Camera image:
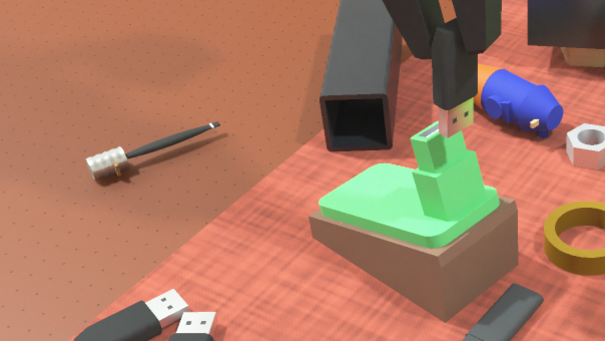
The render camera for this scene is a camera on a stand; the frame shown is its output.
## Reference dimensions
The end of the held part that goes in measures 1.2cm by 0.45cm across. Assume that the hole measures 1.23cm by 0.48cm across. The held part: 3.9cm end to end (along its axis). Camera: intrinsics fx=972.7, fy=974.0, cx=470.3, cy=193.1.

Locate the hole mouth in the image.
(434, 129)
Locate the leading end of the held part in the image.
(456, 128)
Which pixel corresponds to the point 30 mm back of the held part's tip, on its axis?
(454, 50)
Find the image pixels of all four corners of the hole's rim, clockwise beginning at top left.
(417, 135), (441, 120), (451, 122), (426, 137)
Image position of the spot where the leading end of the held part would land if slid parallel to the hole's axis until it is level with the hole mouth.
(459, 141)
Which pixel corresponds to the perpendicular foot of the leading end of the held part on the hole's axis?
(431, 116)
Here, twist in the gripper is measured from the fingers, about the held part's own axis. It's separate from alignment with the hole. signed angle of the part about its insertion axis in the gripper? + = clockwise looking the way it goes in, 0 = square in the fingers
+24°
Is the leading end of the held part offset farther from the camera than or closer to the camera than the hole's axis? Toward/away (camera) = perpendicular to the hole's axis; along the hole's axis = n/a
closer
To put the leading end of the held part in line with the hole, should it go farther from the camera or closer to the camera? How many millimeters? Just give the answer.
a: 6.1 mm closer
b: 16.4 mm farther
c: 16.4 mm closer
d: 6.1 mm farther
b
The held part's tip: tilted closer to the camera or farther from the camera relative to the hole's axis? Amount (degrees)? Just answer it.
farther, 14°
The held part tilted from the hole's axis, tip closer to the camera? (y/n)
no
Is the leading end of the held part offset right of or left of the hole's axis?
right
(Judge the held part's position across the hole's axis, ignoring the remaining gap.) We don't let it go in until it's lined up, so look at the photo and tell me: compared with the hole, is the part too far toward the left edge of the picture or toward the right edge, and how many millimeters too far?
Toward the right edge, 7.2 mm
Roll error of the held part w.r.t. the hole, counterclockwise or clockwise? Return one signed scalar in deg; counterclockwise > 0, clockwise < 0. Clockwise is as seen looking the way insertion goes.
-3
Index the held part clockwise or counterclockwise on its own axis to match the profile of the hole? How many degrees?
counterclockwise, 3°
